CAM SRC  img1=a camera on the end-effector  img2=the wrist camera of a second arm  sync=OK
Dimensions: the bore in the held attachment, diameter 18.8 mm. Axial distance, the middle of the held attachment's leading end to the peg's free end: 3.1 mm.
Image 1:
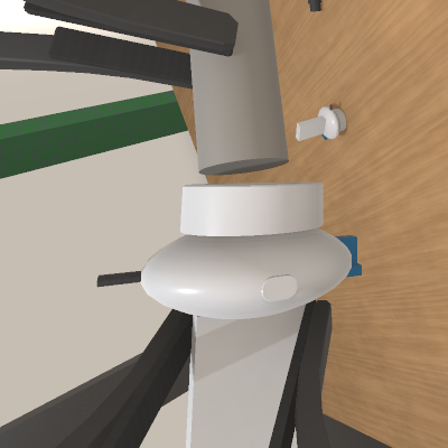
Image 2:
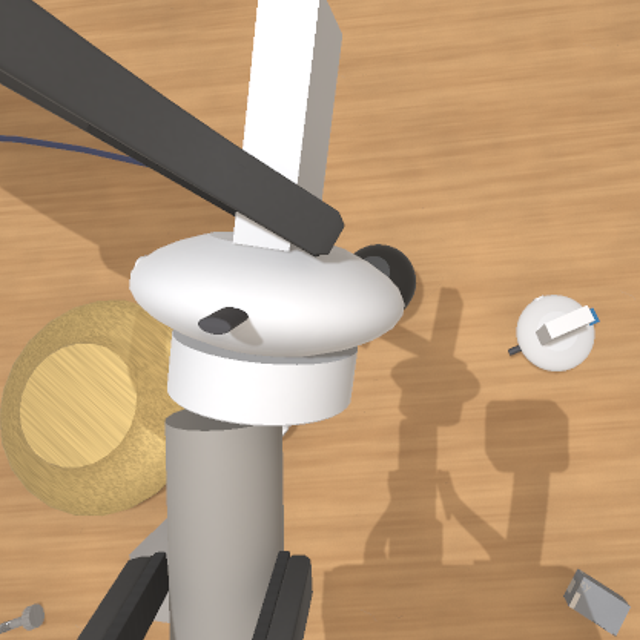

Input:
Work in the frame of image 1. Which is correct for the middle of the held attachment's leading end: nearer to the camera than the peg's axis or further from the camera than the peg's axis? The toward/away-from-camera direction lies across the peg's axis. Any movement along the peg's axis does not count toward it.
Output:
Further

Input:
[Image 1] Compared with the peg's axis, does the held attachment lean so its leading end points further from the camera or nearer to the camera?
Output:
Nearer

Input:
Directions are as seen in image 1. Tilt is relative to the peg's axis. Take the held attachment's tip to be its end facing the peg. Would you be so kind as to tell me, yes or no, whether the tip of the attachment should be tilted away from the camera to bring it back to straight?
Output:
Yes

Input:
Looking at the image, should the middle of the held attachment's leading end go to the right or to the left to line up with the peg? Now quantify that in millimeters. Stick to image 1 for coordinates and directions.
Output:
1.8 mm left

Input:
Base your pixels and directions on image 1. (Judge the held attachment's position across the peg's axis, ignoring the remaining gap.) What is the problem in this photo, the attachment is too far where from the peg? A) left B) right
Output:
B

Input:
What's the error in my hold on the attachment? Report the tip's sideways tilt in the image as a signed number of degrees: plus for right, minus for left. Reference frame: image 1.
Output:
7°

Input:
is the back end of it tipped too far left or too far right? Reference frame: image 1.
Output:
left
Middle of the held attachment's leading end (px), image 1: [256, 183]
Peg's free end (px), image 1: [245, 166]
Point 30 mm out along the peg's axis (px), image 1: [260, 324]
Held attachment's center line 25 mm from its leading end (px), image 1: [252, 305]
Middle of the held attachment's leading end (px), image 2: [262, 391]
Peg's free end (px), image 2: [225, 415]
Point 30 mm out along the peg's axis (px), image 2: [221, 222]
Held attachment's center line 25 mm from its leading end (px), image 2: [280, 237]
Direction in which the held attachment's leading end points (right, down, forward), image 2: [-0.15, 0.98, 0.14]
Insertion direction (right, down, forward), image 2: [0.01, 1.00, 0.04]
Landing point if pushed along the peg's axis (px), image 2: [262, 410]
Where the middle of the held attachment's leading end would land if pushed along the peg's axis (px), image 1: [254, 169]

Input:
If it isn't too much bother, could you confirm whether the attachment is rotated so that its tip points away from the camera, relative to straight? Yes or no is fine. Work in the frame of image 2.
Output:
Yes
